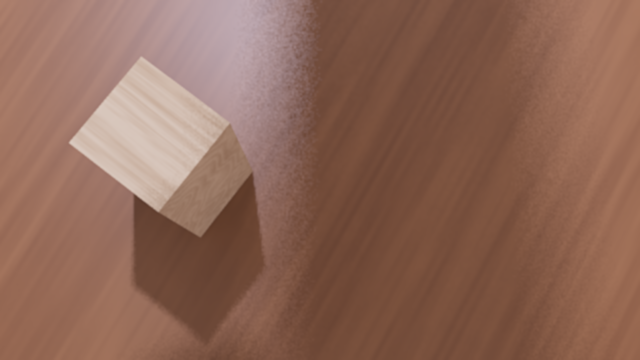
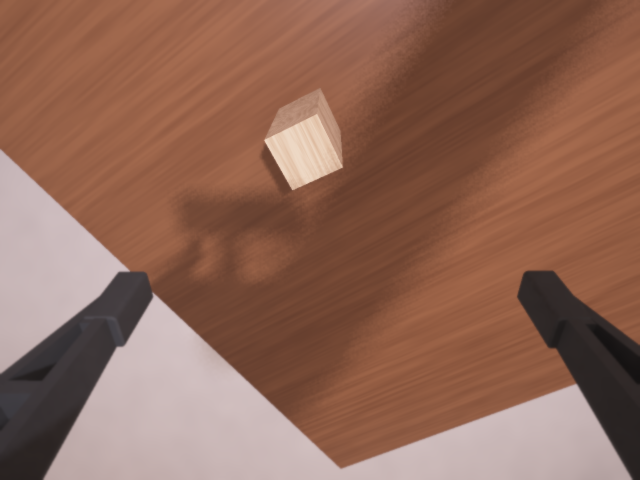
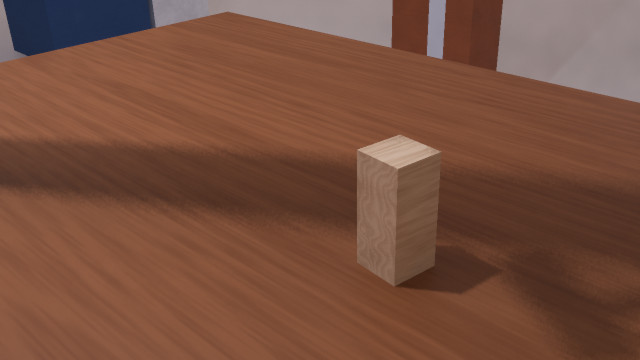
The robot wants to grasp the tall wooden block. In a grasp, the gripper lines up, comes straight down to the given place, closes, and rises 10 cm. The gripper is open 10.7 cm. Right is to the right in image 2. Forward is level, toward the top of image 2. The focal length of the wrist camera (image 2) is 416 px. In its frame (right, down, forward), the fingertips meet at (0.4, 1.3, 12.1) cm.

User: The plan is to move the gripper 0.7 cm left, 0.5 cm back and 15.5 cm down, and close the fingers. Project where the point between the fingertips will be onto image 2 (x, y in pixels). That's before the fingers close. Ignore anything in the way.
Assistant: (320, 141)

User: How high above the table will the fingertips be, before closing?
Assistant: 4.7 cm

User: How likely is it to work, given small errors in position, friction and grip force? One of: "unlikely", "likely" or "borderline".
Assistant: likely
